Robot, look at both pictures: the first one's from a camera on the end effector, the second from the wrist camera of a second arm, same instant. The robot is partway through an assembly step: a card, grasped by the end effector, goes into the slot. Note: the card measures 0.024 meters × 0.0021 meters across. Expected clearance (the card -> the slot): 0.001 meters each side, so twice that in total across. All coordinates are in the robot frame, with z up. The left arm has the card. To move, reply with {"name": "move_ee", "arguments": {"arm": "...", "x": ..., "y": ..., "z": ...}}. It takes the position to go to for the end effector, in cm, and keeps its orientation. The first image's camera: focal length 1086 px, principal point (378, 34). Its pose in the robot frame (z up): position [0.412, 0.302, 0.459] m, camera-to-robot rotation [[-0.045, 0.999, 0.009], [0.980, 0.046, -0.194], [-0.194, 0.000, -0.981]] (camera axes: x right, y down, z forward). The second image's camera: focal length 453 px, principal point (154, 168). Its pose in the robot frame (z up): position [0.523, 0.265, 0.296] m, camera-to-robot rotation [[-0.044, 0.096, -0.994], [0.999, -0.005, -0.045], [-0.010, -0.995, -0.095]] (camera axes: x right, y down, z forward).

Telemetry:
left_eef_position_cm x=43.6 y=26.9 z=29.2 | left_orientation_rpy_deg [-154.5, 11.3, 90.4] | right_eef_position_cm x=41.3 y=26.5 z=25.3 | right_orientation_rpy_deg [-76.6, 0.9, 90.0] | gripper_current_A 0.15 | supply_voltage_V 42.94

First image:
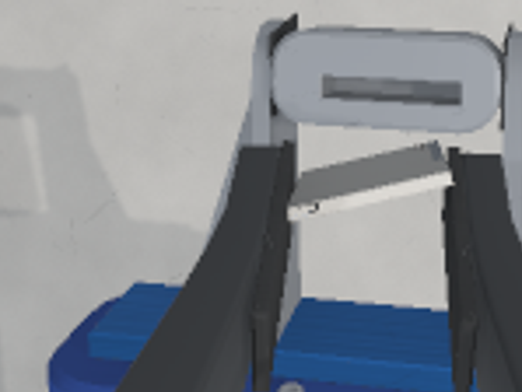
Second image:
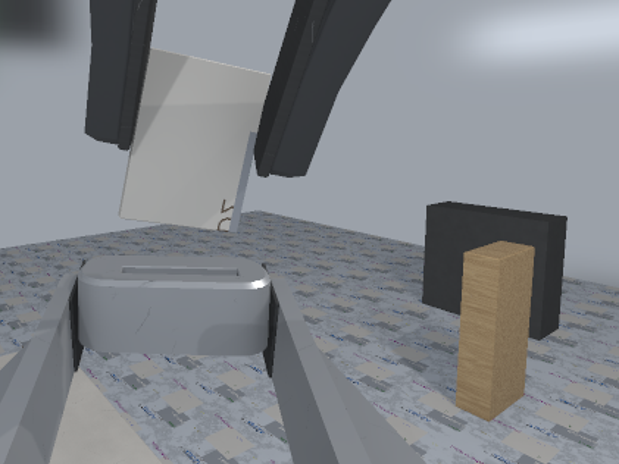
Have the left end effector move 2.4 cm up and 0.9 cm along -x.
{"name": "move_ee", "arguments": {"arm": "left", "x": 42.7, "y": 26.9, "z": 31.6}}
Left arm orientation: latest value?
[-154.5, 11.3, 90.4]
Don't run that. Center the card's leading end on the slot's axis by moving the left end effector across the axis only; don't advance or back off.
{"name": "move_ee", "arguments": {"arm": "left", "x": 42.5, "y": 27.0, "z": 29.3}}
